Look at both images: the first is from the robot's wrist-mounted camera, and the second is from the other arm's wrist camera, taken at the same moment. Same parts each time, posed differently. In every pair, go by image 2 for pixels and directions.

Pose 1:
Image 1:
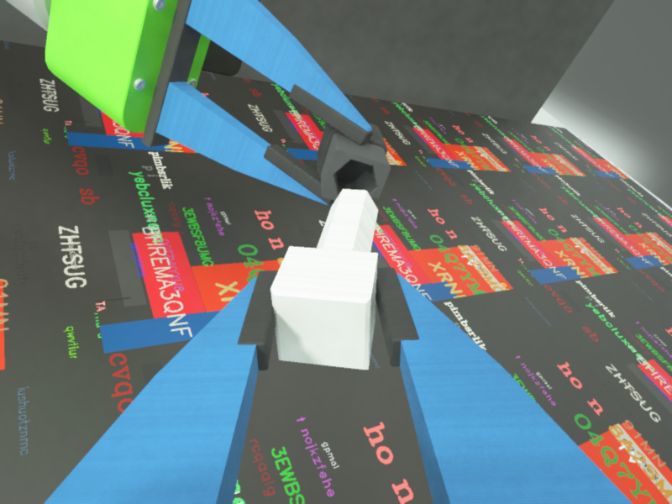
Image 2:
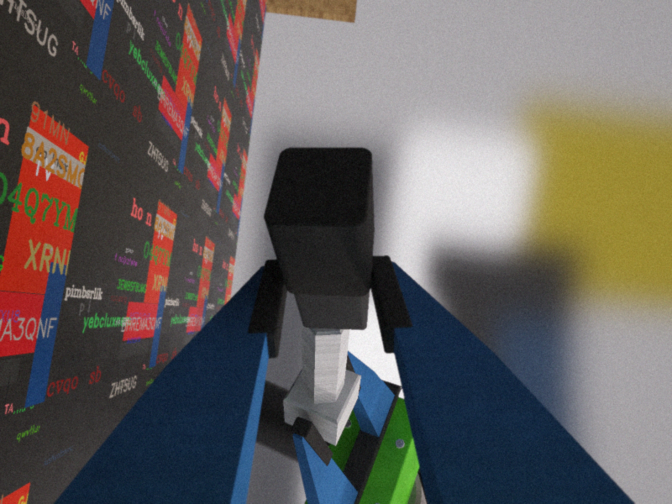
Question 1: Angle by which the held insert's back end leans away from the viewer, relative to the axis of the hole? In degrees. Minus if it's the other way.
-8

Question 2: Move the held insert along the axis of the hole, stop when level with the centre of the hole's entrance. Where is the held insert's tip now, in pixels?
[322, 295]

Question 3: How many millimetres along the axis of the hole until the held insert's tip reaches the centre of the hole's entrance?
12.5 mm

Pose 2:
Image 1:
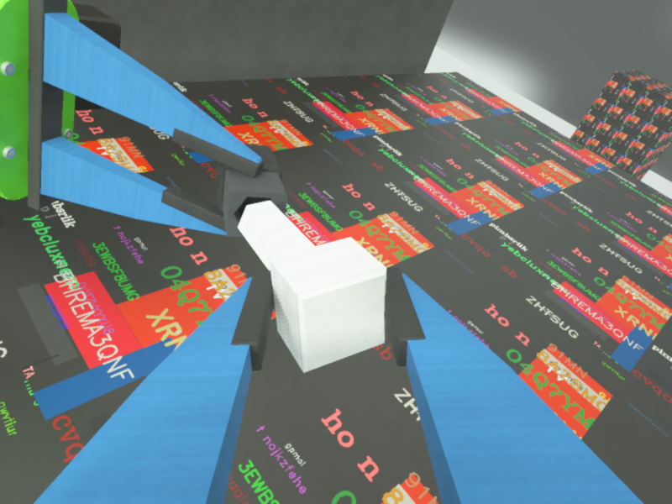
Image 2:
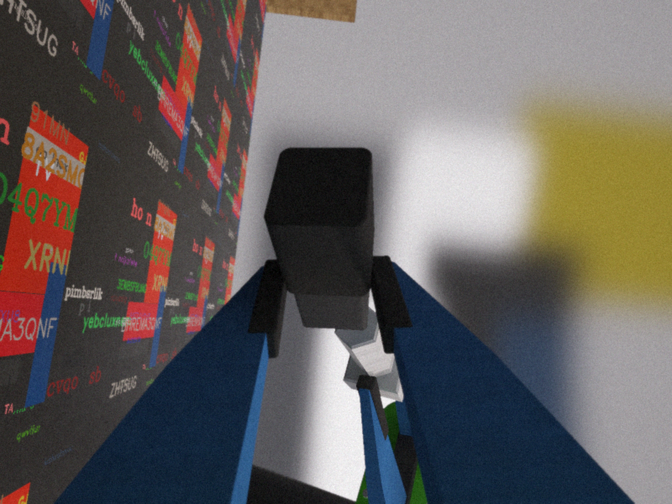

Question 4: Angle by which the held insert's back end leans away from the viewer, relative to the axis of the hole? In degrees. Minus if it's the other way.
9

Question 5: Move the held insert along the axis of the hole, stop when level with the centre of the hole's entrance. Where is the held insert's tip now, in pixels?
[355, 301]

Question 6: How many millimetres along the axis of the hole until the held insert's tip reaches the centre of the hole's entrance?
14.3 mm

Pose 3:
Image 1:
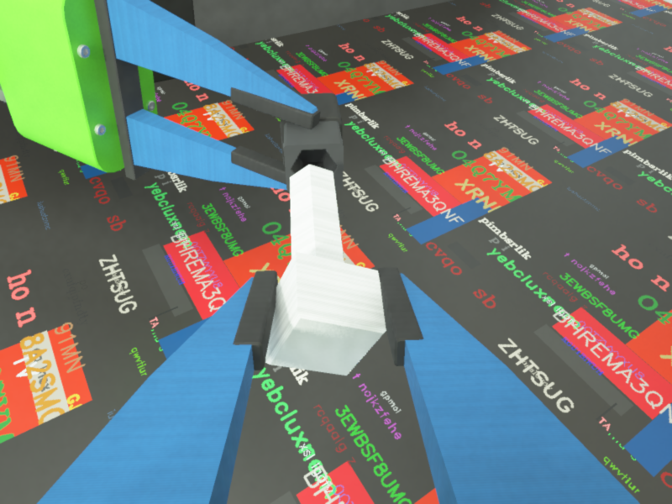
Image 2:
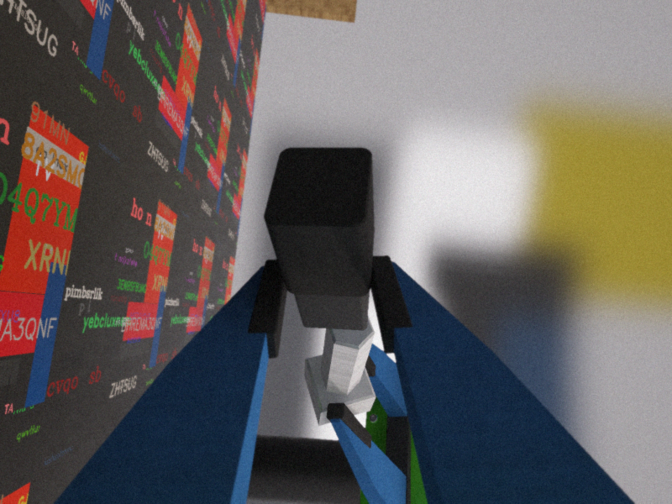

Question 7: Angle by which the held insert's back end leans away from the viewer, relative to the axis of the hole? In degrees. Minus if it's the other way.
2

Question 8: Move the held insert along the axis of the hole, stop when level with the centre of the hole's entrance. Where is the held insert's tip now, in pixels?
[348, 300]

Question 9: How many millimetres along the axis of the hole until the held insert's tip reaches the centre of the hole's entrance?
16.0 mm
